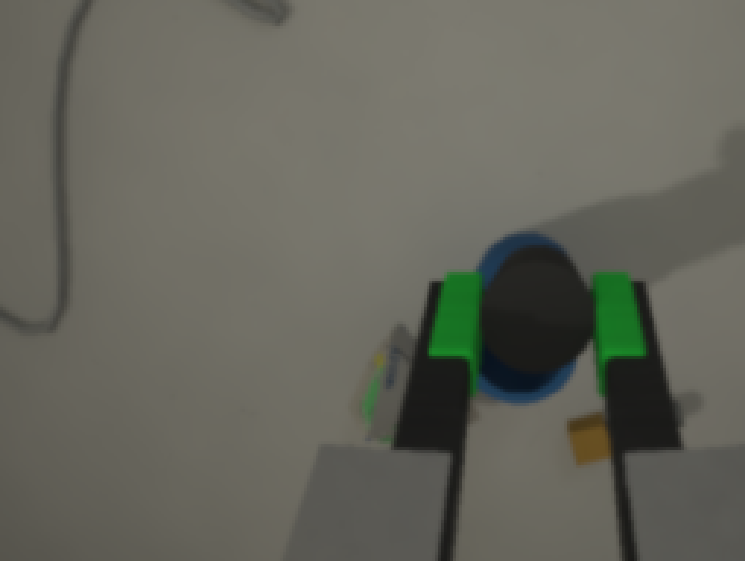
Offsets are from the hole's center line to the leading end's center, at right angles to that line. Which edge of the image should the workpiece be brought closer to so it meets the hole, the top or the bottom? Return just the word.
bottom

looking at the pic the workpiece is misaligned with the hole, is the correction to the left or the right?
to the left

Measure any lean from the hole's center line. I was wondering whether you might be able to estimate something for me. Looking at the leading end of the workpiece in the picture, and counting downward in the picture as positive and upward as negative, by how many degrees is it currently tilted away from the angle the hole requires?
-3°

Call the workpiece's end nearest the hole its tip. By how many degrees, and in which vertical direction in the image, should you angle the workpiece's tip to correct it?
3° down
